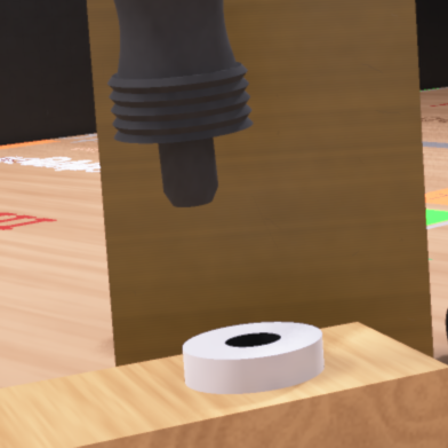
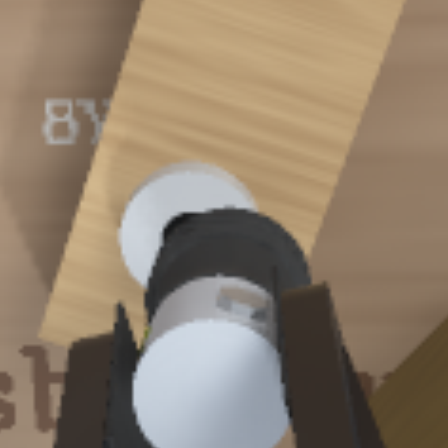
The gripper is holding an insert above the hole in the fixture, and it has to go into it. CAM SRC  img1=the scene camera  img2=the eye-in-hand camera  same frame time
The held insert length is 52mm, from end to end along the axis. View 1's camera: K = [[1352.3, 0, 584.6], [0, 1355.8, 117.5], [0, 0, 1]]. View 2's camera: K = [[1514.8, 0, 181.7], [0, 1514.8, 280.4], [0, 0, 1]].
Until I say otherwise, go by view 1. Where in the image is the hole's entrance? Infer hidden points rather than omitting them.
(253, 339)

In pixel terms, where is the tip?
(192, 202)

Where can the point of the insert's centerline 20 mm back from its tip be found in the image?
(178, 76)

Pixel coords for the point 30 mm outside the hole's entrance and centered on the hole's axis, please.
(240, 150)

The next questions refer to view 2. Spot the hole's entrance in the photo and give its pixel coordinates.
(189, 239)

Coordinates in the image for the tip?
(234, 261)

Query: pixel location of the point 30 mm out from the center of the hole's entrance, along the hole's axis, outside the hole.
(180, 311)

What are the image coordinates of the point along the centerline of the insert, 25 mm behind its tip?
(225, 317)

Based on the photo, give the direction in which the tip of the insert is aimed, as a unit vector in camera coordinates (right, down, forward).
[0.08, -0.28, 0.96]

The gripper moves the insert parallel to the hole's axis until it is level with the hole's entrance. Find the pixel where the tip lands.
(236, 212)

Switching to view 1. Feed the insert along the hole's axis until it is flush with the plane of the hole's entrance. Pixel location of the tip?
(202, 340)

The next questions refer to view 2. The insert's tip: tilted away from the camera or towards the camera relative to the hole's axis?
away

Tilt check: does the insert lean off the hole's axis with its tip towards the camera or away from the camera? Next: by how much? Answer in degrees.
4° away

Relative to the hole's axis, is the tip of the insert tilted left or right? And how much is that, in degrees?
2° right

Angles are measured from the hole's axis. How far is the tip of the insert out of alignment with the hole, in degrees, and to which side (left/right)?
2 degrees, right

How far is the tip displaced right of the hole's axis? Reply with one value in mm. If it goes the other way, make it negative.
6.7

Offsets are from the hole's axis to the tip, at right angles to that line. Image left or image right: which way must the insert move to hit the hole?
Image left

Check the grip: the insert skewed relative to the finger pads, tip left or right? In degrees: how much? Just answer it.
1° right

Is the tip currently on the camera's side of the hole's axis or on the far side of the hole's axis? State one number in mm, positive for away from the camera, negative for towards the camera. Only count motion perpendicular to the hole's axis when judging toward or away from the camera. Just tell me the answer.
-4.9

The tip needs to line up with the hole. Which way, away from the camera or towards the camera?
away
